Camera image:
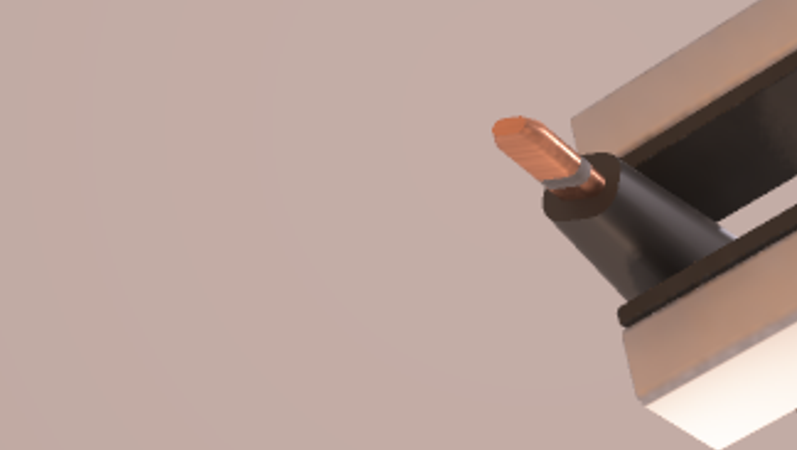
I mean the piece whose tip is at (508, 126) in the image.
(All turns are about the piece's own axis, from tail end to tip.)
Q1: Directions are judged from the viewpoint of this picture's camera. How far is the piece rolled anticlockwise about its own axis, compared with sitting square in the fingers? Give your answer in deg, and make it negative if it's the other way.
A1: -23
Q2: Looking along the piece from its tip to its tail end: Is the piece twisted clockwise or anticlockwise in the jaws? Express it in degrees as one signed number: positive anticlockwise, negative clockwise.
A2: -23
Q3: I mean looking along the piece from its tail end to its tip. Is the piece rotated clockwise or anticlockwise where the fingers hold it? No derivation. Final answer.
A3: Anticlockwise
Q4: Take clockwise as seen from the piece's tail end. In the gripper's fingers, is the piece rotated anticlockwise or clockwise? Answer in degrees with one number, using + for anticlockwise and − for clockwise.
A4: 23
